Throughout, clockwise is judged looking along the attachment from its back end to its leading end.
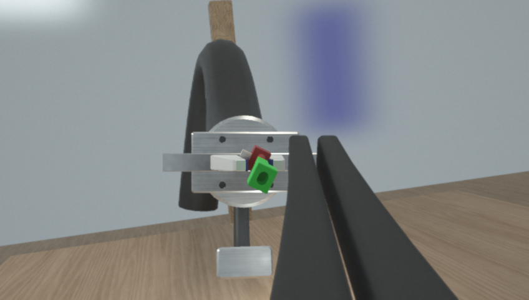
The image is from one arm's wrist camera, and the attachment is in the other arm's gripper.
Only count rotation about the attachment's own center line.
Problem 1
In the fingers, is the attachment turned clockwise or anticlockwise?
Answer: anticlockwise
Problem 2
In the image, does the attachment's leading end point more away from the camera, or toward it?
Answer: toward
